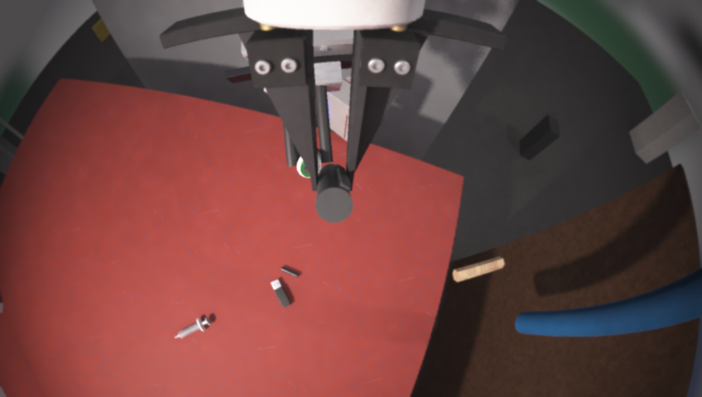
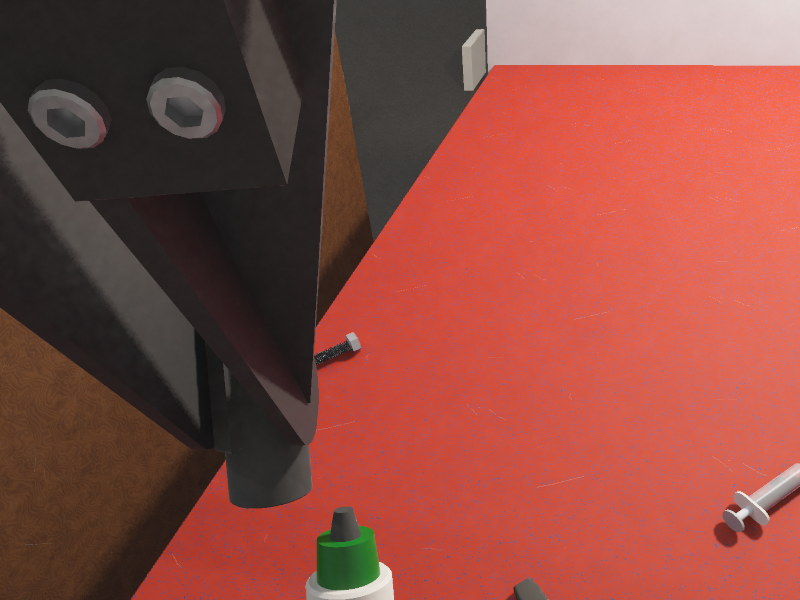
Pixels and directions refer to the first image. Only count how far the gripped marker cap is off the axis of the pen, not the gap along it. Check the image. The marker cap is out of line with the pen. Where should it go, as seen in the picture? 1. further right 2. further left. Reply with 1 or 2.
2
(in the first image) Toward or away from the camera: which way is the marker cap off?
Away from the camera
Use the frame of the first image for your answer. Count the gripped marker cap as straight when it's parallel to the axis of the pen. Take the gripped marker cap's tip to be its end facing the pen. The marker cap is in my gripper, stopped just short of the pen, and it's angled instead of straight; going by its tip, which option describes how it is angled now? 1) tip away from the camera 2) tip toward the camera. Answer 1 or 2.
1
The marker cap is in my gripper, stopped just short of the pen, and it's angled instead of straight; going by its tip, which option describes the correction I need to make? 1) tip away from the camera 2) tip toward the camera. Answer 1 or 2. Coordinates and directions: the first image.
2
